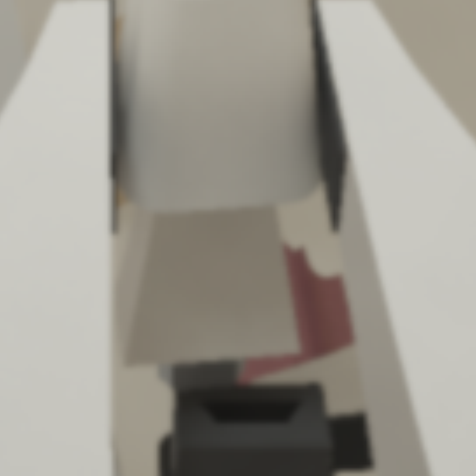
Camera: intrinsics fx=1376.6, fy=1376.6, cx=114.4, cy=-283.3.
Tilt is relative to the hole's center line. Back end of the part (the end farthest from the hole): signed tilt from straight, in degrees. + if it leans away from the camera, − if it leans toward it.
2°

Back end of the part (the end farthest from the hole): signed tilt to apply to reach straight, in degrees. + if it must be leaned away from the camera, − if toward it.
-2°

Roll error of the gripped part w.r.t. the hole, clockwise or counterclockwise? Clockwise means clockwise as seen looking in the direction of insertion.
counterclockwise

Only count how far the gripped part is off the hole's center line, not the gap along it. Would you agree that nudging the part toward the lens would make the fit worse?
No

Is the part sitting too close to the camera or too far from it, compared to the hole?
Too far

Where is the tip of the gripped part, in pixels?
(202, 381)

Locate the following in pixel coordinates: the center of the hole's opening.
(251, 412)

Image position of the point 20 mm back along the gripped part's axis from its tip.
(208, 248)

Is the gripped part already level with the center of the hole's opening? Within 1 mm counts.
yes

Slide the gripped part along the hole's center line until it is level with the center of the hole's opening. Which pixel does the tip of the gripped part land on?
(202, 385)

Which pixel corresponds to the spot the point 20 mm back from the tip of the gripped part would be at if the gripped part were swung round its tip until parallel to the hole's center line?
(208, 253)
